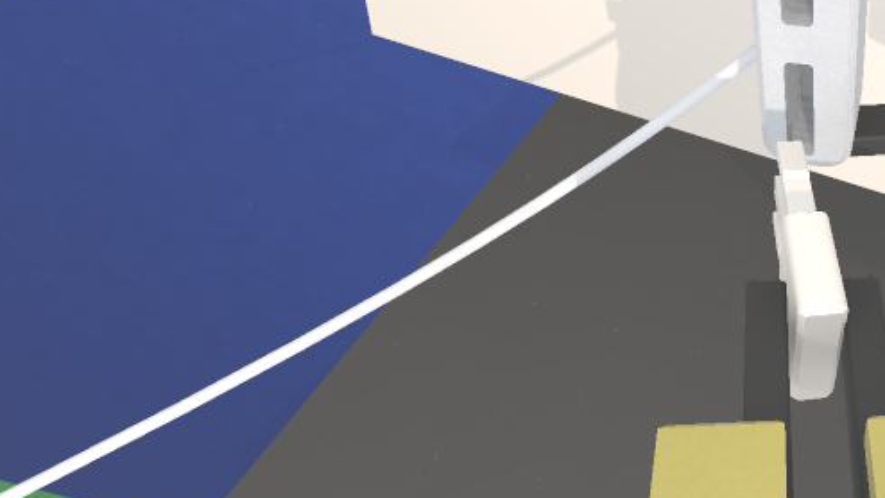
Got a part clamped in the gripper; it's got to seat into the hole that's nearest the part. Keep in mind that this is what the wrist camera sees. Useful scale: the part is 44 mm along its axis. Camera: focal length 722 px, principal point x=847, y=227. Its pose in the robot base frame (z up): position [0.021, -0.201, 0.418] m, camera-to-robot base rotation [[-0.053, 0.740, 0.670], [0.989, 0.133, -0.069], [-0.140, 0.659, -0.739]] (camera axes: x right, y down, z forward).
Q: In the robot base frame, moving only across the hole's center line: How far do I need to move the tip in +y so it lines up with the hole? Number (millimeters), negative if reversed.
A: 0

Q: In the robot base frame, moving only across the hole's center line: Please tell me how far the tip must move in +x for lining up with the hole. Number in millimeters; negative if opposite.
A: -4

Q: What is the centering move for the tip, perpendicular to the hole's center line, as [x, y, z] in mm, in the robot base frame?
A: [-4.1, -0.1, 0.6]

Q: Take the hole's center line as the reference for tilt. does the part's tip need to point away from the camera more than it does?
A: no

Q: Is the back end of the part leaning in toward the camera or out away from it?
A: toward

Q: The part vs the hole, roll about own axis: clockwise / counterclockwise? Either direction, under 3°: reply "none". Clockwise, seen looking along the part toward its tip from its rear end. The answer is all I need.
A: clockwise

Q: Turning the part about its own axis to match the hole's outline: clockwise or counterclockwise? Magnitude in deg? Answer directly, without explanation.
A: 4.7° counterclockwise

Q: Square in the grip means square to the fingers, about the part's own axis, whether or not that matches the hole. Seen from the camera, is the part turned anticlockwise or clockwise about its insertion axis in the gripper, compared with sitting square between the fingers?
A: Clockwise

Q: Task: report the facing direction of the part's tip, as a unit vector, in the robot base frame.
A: [-0.11, -0.32, -0.94]

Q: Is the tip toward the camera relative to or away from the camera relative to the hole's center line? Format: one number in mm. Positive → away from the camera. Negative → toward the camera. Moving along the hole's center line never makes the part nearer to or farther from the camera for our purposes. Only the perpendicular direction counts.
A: +4

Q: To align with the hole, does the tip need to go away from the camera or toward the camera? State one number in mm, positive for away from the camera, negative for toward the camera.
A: -4
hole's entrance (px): x=799, y=112
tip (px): x=786, y=182
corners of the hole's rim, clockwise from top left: x=783, y=62, x=813, y=65, x=814, y=156, x=787, y=153
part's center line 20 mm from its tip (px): x=799, y=253
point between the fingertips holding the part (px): x=812, y=296
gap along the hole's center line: 18 mm
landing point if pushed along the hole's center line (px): x=800, y=125
